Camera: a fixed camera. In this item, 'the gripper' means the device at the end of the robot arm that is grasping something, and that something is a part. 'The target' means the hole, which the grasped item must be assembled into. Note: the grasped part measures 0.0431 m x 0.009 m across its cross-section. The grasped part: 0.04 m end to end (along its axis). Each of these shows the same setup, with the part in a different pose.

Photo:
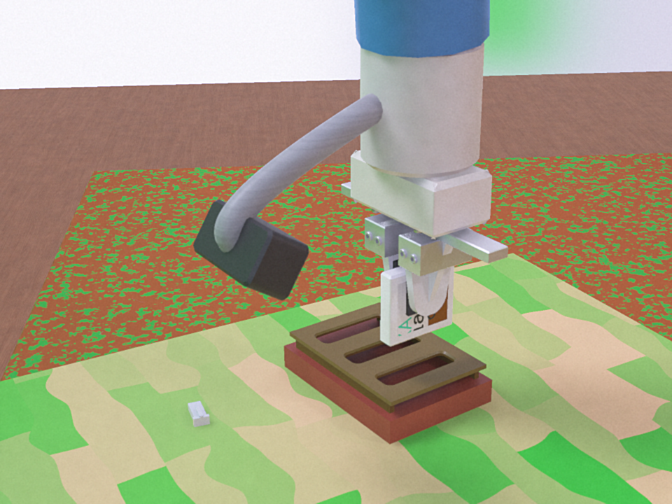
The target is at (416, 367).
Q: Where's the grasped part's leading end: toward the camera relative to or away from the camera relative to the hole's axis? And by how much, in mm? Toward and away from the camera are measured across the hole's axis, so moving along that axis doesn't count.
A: 0 mm

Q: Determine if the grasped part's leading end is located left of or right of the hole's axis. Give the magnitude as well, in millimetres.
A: 0 mm

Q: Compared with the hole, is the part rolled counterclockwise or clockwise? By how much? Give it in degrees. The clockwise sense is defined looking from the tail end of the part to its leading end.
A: 0 degrees
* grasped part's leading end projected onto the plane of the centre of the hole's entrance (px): (416, 367)

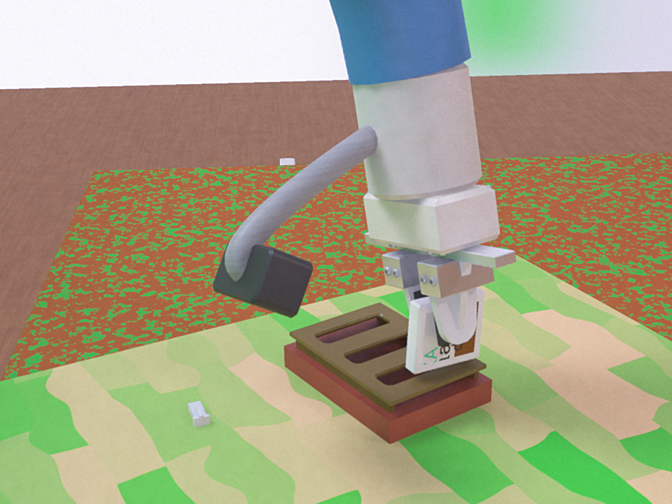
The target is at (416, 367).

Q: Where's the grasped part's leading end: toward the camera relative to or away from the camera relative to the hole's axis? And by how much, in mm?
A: 0 mm

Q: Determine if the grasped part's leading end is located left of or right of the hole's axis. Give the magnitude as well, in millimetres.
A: right, 14 mm

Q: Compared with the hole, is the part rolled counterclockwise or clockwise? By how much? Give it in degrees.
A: clockwise, 5 degrees
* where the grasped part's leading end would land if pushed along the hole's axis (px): (442, 368)

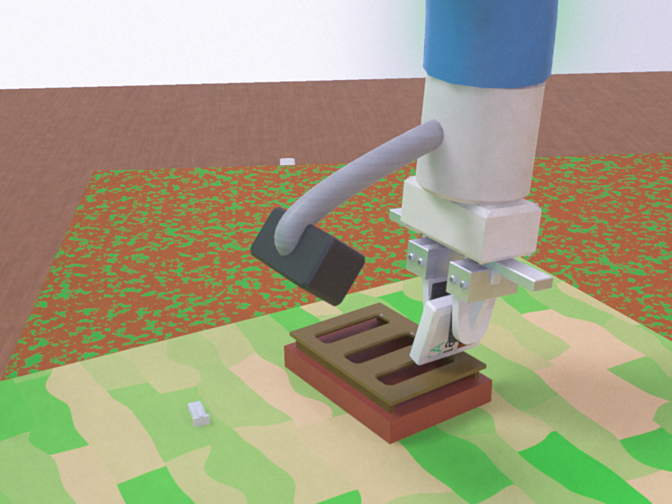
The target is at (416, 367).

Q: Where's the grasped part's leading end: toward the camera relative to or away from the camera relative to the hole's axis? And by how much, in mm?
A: away, 15 mm

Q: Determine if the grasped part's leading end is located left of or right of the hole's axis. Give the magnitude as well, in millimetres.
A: right, 15 mm

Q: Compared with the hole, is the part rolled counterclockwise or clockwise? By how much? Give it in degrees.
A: clockwise, 2 degrees
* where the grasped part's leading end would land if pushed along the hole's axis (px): (443, 354)

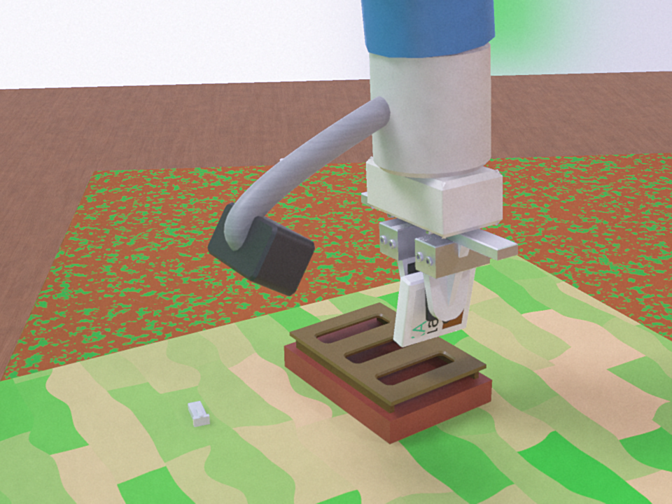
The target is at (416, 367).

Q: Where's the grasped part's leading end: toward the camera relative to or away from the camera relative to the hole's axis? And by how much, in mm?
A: away, 5 mm

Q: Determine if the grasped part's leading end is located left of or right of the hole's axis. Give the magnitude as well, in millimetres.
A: right, 7 mm

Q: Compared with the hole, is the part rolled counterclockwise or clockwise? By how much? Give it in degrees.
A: clockwise, 4 degrees
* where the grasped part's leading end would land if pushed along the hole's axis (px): (429, 363)

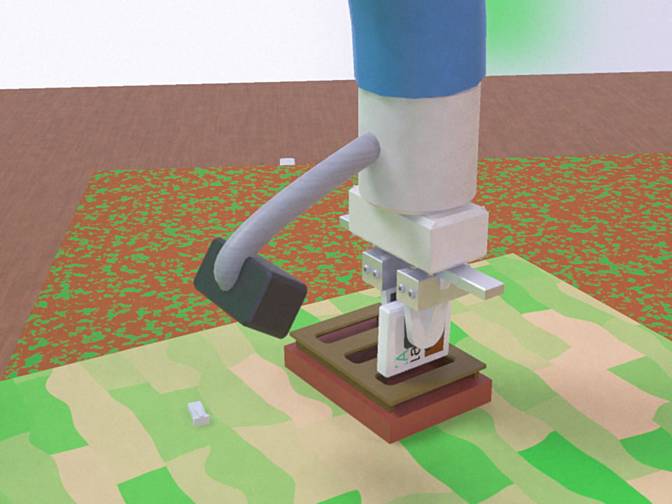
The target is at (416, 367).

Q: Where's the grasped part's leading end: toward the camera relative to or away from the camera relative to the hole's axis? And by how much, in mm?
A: 0 mm

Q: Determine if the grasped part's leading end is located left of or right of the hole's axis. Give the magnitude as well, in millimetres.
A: left, 2 mm

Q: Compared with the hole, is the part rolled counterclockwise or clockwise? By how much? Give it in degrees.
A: 0 degrees
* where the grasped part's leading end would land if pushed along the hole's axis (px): (412, 367)

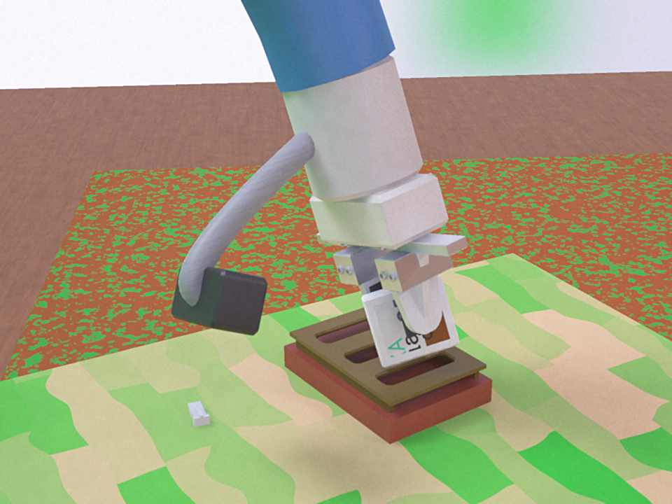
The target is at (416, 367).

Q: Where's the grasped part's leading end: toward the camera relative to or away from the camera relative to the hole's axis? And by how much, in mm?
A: toward, 1 mm

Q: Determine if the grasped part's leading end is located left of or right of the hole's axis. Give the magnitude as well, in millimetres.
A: right, 2 mm

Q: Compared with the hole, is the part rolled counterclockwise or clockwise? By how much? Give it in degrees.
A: clockwise, 28 degrees
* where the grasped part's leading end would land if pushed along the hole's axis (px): (420, 368)

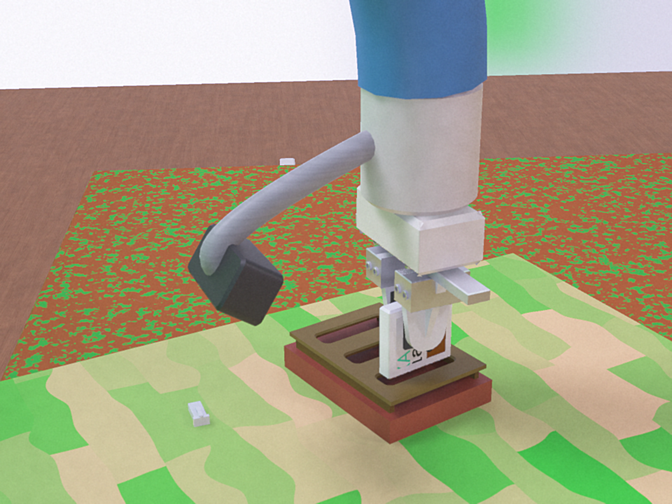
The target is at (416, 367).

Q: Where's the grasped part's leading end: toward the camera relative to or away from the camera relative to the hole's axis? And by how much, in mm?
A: 0 mm

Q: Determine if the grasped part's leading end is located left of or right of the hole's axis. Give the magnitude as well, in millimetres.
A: 0 mm

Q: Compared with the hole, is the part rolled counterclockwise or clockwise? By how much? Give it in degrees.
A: 0 degrees
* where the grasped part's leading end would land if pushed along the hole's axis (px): (415, 367)
